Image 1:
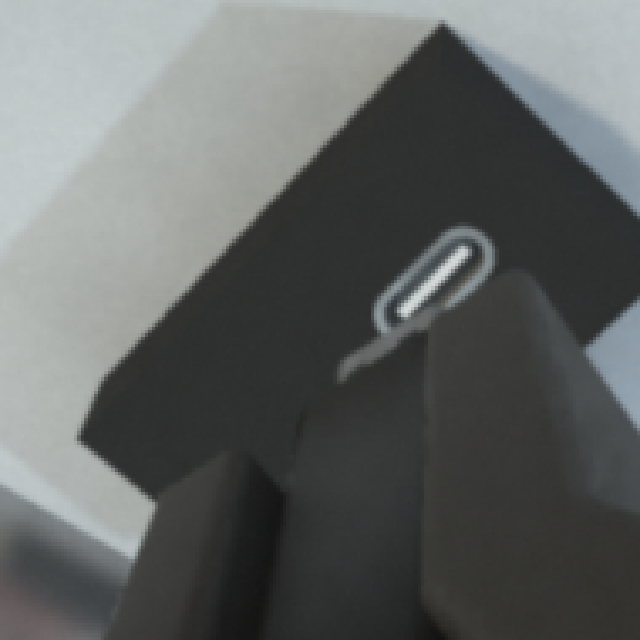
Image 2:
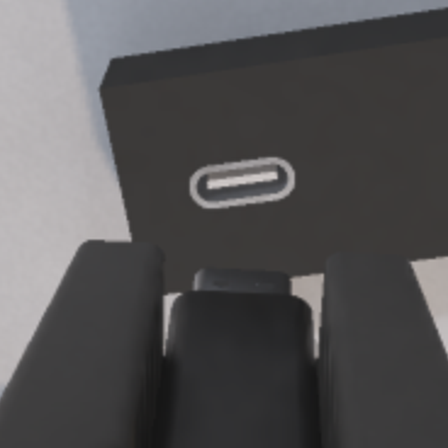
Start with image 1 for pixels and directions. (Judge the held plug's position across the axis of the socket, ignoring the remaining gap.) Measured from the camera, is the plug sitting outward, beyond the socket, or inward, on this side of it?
Inward
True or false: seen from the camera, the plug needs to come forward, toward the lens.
False
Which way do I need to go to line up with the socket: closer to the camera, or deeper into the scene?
Deeper into the scene.
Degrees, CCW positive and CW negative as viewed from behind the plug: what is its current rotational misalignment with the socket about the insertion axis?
-12°
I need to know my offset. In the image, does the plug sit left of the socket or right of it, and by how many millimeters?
Left of it, 2.2 mm
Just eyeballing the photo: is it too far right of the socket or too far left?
It's too far left.
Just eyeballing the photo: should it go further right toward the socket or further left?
It should go further right.
